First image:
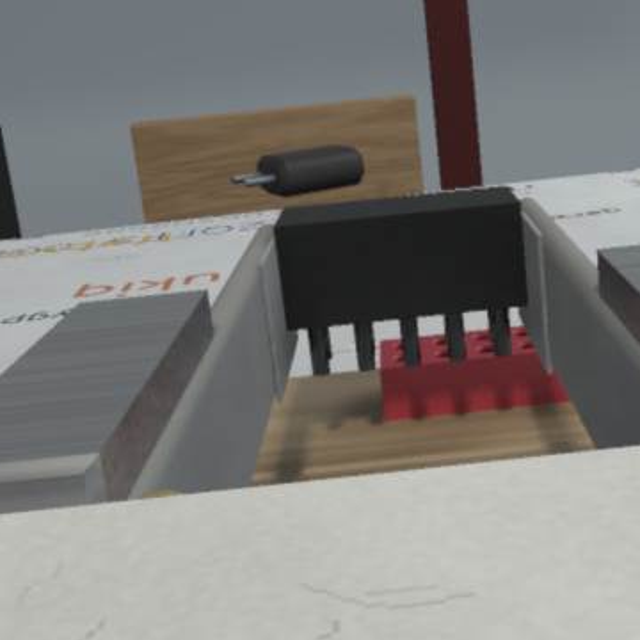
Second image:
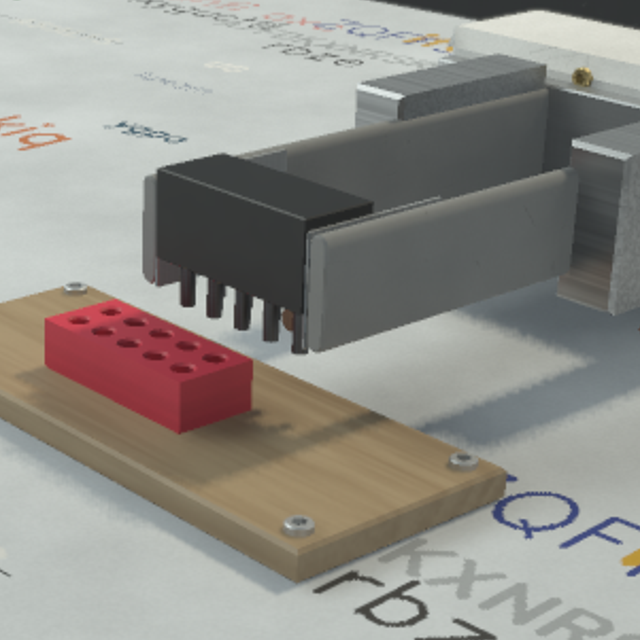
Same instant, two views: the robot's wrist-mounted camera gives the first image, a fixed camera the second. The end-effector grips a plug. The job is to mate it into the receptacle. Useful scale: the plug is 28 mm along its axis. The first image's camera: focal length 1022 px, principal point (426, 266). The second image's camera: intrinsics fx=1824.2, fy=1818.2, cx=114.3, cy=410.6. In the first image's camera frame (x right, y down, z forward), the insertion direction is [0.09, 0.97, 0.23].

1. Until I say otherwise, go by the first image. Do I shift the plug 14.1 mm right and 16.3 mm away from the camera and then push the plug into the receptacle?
Yes. It's already straight, so go ahead.
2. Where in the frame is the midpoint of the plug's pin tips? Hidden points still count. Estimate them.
(411, 356)
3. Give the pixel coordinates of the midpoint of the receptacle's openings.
(486, 342)
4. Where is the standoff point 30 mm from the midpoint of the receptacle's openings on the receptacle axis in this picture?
(473, 191)
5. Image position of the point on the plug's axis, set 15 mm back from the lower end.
(403, 275)
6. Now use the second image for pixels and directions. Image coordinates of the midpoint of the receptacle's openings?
(145, 338)
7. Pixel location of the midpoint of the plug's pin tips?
(257, 322)
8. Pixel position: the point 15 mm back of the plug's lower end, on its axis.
(259, 248)
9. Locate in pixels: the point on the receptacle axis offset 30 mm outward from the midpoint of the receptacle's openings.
(146, 189)
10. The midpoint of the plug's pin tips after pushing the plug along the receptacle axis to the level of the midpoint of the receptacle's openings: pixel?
(257, 341)
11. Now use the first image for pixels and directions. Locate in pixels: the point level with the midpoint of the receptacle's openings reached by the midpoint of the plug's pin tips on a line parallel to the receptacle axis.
(414, 377)
